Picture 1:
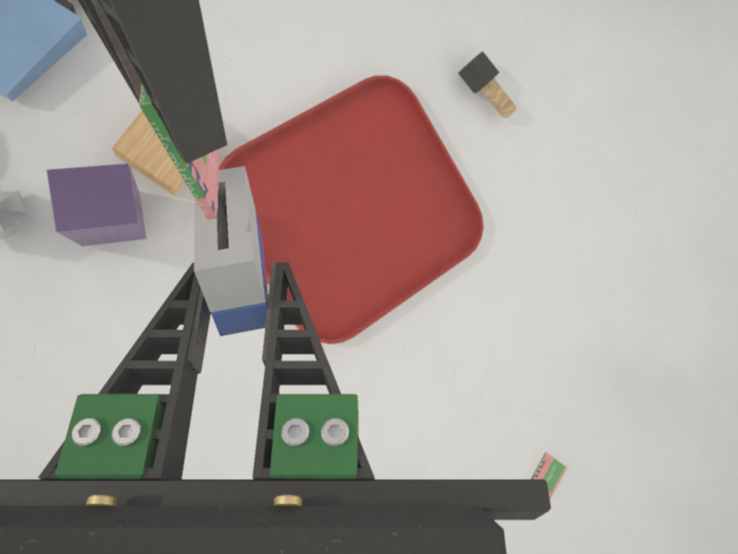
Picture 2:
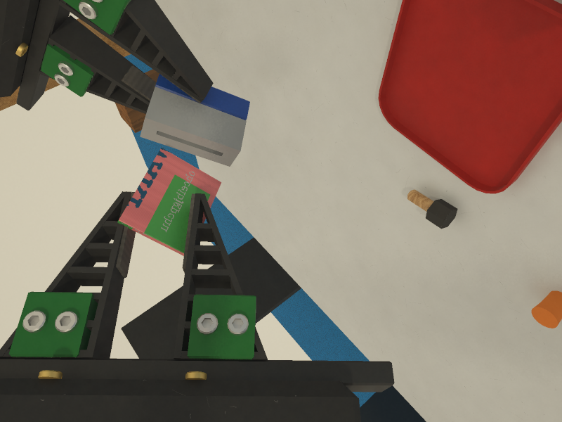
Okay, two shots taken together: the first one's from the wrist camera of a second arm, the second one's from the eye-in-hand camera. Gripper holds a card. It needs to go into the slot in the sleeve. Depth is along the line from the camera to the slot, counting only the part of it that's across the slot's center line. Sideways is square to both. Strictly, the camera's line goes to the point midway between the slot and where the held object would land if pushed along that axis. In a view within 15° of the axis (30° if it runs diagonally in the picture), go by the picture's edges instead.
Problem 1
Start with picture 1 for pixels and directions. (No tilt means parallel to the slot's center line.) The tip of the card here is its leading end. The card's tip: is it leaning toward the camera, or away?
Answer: away

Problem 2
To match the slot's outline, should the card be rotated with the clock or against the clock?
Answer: against

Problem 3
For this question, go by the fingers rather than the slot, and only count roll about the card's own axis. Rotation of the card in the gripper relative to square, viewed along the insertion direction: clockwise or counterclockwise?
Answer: Clockwise

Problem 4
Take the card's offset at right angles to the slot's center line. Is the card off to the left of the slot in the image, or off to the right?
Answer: It's off to the right.

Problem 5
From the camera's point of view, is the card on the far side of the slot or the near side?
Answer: The far side

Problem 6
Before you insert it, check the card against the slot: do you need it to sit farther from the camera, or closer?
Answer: Closer

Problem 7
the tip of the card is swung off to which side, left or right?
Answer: right

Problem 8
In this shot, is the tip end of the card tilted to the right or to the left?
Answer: It's tilted to the right.
